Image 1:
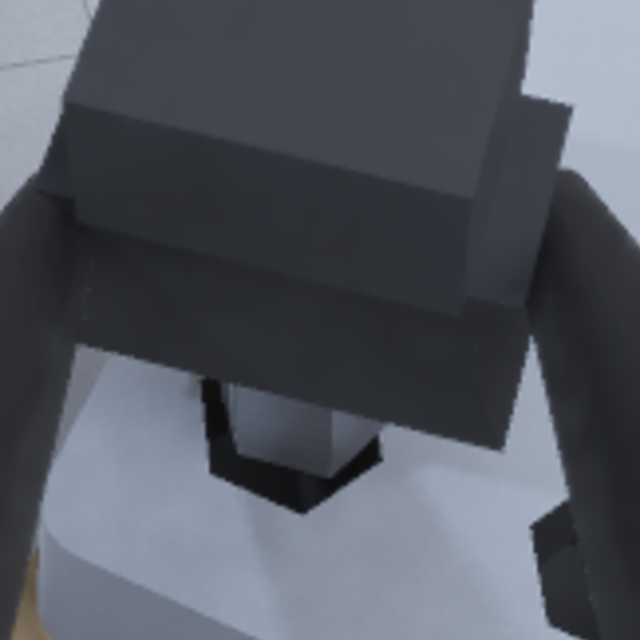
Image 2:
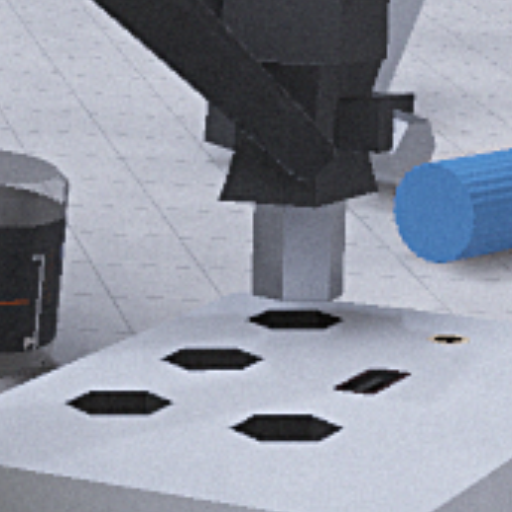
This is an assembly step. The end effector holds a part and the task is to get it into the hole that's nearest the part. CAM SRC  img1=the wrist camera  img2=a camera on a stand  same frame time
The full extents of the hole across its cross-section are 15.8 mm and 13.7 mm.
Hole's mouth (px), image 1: x=290, y=420
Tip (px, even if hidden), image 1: x=306, y=395
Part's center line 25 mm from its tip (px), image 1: x=306, y=239
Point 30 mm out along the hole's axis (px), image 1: x=331, y=246
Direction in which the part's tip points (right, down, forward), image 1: [0.00, 0.61, 0.79]
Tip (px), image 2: x=296, y=296
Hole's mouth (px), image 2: x=294, y=319
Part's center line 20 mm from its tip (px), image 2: x=301, y=170
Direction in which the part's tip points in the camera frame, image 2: [-0.03, 1.00, 0.02]
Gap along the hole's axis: 4.0 mm
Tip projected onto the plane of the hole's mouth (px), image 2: x=296, y=321
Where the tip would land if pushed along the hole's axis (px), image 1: x=301, y=416

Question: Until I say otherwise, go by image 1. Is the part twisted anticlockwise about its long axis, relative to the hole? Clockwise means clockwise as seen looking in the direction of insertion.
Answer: Yes

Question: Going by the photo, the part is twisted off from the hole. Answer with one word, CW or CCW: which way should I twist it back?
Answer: CW

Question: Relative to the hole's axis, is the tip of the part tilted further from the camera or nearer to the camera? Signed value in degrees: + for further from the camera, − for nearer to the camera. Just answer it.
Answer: 0

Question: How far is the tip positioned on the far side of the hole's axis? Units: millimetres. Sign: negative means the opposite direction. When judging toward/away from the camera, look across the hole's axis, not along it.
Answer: 0.5

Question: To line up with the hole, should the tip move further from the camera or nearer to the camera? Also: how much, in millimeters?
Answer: 0.5 mm nearer

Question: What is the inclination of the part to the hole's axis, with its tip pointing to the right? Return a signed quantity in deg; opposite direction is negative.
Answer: 6

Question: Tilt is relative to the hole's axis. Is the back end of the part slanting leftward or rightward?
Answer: It slants leftward.

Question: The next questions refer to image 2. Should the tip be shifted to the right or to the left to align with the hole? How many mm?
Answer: 0.3 mm left

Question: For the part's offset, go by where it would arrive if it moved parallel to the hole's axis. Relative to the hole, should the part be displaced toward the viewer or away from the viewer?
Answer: Away from the viewer
